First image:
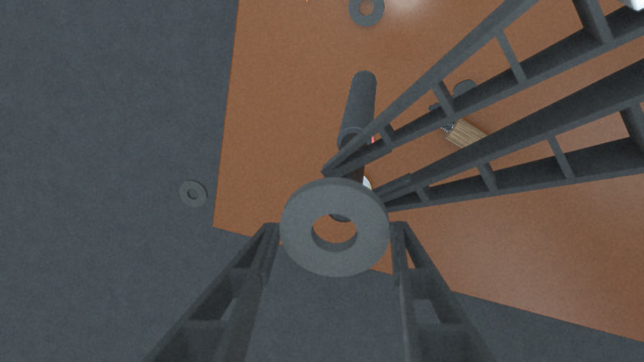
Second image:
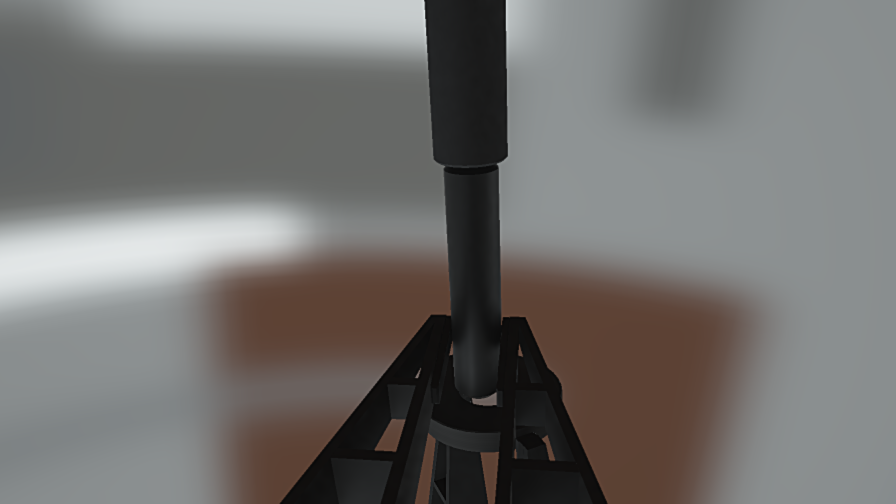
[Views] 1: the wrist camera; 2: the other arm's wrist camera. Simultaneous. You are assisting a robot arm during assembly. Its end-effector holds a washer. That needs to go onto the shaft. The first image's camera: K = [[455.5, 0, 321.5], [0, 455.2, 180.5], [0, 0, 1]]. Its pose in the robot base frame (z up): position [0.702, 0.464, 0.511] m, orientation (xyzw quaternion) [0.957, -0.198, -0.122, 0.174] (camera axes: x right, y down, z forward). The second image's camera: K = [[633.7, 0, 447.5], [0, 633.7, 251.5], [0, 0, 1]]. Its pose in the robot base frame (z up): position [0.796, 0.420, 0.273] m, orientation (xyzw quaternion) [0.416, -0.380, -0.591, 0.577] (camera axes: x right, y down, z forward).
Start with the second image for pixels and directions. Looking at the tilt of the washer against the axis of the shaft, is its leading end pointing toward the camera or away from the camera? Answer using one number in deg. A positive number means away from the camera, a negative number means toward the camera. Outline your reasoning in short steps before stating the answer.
Leading end at (488, 388)
10 mm back along its center line: (490, 419)
If it were straight, that would be at (489, 419)
The difference has a component of 0.8 px toward the camera
At about 2.28 px/mm, that's 0.8 / 2.28 = 0.4 mm
Its rear end leans asin(0.4 / 10) = 2° that way, so its leading end points away from the camera
Answer: 2
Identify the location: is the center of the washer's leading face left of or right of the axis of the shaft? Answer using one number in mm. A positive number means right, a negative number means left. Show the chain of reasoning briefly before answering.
Leading end at (488, 388), shaft at (478, 389)
Gap along the axis ≈ 2.5 mm
Pushed straight on, it lands at (488, 380)
Its miss has a component of 10.0 px right
Scale that way ≈ 3.81 px/mm
Offset = 10.0 / 3.81 = 2.6 mm
Answer: 2.6
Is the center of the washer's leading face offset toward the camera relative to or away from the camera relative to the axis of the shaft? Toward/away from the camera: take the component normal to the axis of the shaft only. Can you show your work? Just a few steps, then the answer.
The second image: leading end at (488, 388), shaft at (478, 389)
The first image: leading end at (335, 224), shaft at (342, 210)
Let g be the gap along the axis, d the offset away from the second image's camera, and s the offset to the right in the second image
s ≈ 2.6 mm
In the second image it looks -0.3 mm out along the axis: 0.83 g - 0.56 d + 0.01 s = -0.3
In the first image it looks 5.2 mm out along the axis: 0.53 g + 0.49 d + 0.69 s = 5.2
Solving: g = 2.5 mm, d = 4.3 mm
Answer: Away
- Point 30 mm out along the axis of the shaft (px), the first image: (333, 263)
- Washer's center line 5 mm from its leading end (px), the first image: (334, 232)
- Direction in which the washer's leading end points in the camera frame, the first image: [0.09, -0.47, 0.88]
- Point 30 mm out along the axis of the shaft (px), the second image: (482, 480)
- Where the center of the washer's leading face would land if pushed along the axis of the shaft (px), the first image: (335, 220)
